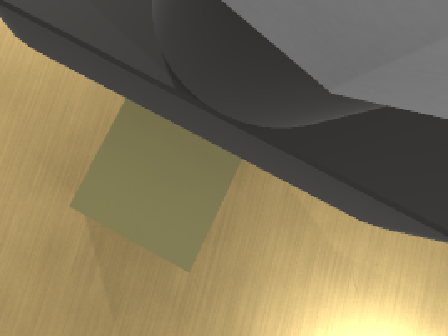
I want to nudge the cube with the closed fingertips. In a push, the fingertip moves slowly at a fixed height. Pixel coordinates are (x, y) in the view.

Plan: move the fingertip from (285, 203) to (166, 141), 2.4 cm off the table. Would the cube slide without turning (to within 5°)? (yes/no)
no
